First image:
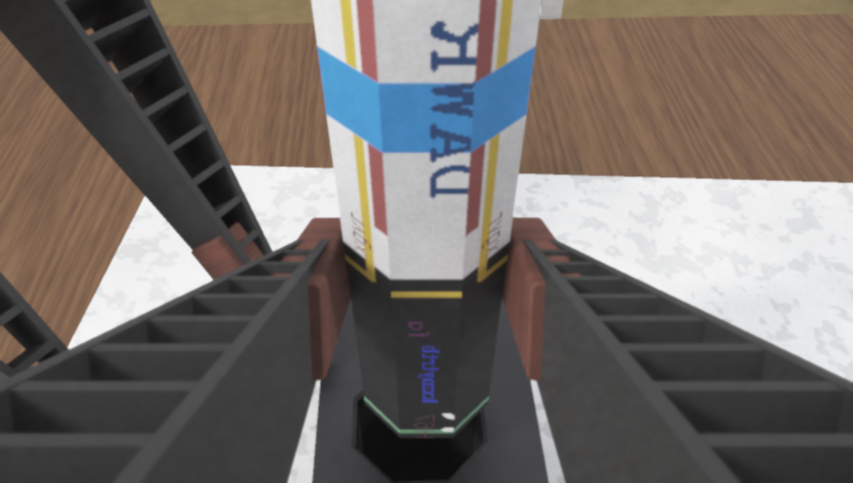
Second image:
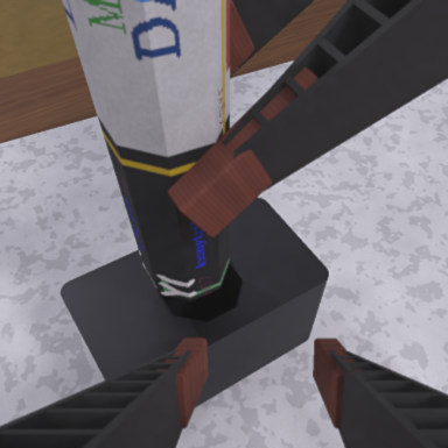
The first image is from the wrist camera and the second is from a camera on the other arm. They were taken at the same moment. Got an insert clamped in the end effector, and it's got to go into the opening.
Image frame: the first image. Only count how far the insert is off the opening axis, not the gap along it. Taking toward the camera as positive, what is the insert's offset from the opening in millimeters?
-4 mm

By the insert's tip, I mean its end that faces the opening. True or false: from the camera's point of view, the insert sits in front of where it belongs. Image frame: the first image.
False

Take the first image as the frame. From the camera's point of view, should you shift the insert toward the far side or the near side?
The near side

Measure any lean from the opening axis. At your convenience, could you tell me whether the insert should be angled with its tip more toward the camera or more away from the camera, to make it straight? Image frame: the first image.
Toward

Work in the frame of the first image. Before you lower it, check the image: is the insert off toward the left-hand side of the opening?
No

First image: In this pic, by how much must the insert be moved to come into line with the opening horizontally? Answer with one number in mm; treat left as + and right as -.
+2 mm

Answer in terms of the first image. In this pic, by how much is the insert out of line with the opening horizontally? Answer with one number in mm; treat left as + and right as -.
-2 mm
